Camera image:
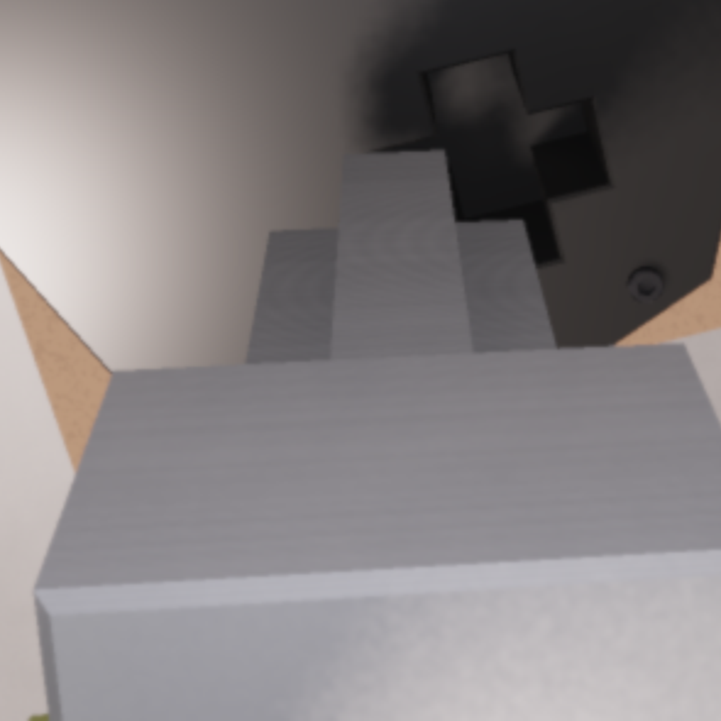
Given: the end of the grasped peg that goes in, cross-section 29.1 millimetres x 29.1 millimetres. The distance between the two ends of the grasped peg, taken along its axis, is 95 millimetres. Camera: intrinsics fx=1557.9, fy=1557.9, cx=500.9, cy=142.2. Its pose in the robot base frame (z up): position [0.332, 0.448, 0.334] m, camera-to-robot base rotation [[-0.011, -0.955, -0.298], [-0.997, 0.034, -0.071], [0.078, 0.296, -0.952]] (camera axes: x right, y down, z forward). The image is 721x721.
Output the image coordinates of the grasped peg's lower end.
(398, 271)
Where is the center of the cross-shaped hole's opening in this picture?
(493, 169)
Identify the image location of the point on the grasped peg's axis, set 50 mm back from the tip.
(407, 490)
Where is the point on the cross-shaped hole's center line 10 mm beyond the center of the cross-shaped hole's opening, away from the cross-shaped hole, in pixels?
(498, 194)
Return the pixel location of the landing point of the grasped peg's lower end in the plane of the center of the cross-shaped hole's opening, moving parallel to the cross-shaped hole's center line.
(395, 193)
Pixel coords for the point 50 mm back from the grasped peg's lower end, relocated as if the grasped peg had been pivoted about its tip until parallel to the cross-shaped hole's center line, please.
(407, 490)
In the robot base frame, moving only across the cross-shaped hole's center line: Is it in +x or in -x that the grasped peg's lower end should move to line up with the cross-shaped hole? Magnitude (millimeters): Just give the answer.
+x, 2.9 mm
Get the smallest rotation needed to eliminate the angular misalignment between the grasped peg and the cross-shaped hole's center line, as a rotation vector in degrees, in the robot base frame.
[0, 0, 0]
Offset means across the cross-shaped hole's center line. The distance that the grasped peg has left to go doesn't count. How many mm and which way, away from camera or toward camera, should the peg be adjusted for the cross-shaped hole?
1.5 mm toward the camera.
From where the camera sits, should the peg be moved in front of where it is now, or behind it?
in front
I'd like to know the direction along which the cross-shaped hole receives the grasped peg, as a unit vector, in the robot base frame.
[0.00, 0.00, -1.00]
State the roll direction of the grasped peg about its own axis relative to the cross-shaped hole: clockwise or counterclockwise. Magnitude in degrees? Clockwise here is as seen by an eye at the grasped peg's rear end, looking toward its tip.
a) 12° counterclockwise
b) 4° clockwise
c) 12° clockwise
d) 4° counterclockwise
c
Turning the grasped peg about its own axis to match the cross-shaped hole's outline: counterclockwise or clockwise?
Counterclockwise
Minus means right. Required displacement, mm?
-13.3 mm
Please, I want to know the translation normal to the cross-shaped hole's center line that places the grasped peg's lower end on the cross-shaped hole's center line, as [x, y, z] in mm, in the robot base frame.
[2.9, -13.0, 0.0]
